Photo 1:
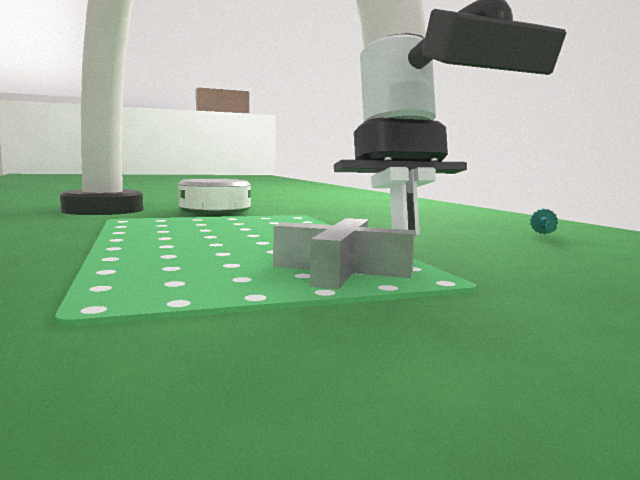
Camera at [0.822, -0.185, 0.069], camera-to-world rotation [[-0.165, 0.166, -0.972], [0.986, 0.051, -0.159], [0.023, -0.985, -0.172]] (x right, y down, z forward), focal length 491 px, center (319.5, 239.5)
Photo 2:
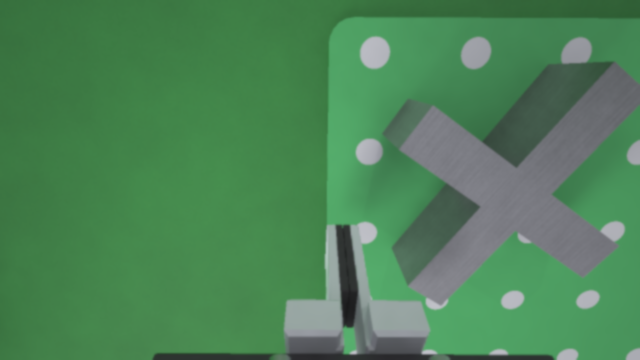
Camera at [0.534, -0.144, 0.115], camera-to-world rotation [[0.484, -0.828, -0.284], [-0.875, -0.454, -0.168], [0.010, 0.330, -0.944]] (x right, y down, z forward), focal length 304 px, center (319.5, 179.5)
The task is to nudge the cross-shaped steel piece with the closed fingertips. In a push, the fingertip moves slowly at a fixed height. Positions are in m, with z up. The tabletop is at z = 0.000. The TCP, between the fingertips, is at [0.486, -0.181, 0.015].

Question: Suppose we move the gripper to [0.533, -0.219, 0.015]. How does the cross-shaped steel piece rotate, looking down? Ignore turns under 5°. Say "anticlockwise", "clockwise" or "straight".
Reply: straight

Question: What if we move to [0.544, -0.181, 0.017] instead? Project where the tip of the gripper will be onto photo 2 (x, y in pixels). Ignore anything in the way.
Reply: [433, 105]

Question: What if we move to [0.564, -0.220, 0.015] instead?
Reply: [566, 109]

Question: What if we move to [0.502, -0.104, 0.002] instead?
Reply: [174, 100]

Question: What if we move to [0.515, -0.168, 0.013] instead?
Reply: [351, 161]
